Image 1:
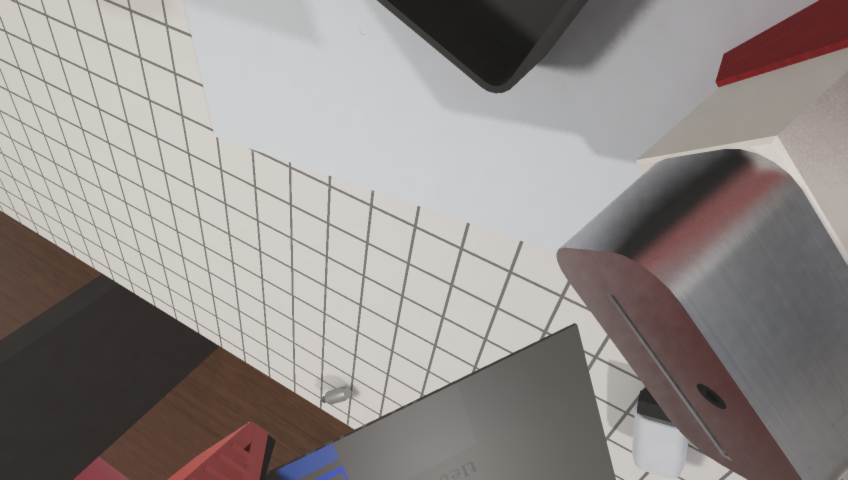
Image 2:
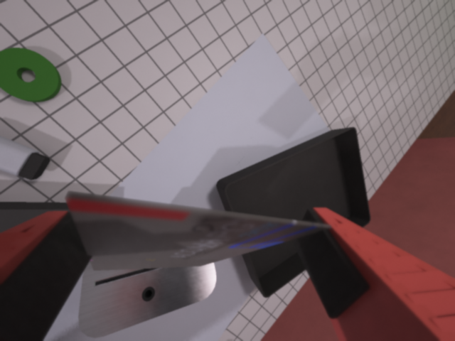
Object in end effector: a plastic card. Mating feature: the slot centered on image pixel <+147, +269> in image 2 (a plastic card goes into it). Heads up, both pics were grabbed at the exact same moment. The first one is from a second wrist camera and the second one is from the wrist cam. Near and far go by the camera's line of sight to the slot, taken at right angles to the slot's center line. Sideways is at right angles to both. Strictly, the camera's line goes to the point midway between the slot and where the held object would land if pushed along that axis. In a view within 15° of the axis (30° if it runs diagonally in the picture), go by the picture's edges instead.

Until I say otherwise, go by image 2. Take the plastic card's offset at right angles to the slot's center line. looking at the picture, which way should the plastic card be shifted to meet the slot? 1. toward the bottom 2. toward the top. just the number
1
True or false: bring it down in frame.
True
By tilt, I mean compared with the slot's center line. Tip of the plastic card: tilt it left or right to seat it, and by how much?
Right by 16°
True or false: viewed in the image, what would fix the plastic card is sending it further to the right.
False
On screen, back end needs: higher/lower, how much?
Lower, 5°
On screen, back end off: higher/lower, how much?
Higher, 5°
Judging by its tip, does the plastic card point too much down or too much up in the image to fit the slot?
down
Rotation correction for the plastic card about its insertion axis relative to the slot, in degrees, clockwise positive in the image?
-12
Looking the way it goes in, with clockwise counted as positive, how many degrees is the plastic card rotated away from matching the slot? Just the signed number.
+12
